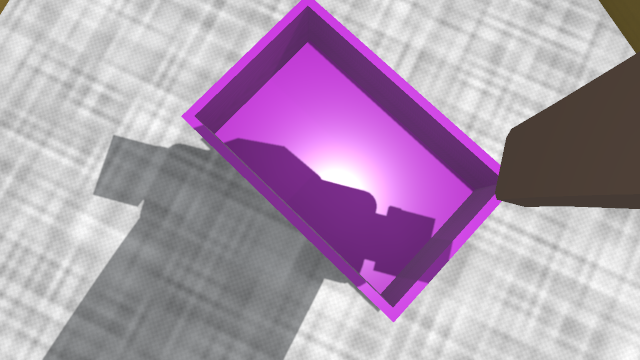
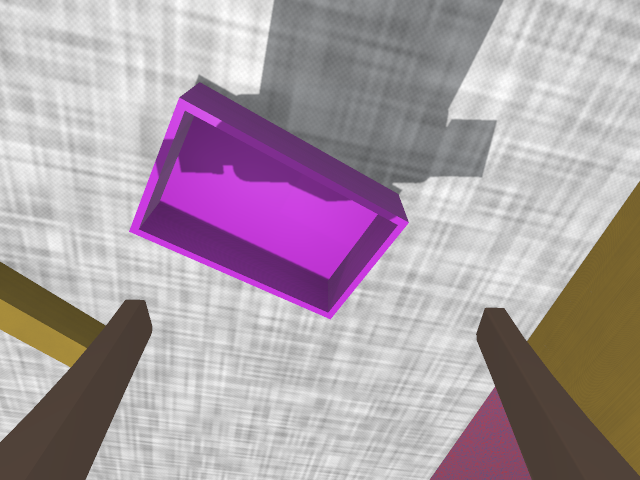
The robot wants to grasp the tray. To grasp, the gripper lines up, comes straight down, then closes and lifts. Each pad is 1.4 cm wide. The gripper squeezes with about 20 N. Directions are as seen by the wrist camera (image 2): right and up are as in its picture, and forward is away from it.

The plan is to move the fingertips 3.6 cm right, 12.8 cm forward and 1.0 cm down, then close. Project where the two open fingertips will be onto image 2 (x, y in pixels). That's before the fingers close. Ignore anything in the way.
(289, 292) and (455, 296)

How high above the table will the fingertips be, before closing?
1.0 cm

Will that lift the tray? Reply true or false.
false

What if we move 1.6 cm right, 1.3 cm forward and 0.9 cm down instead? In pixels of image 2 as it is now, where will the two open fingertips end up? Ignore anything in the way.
(210, 332) and (511, 339)

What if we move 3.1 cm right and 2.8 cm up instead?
(245, 226) and (575, 234)
